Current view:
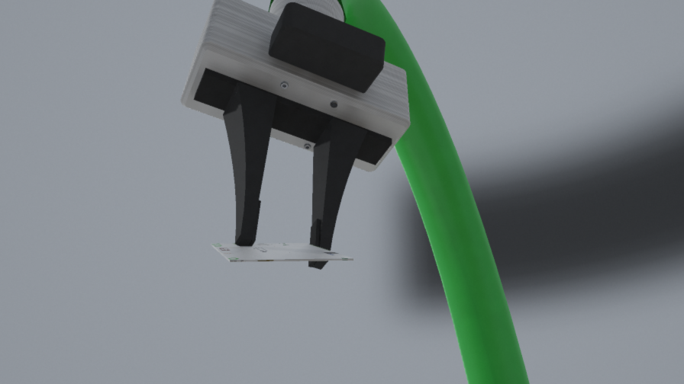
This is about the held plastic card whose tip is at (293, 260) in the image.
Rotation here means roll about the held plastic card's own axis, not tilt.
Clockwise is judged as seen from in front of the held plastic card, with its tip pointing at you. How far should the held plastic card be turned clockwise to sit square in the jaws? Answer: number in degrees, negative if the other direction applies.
17

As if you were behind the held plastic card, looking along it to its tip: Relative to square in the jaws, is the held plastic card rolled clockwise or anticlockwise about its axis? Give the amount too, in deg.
Clockwise, 17 deg

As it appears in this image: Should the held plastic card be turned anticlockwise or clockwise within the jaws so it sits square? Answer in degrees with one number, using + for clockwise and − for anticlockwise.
17

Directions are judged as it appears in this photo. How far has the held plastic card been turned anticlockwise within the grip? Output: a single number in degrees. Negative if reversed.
17
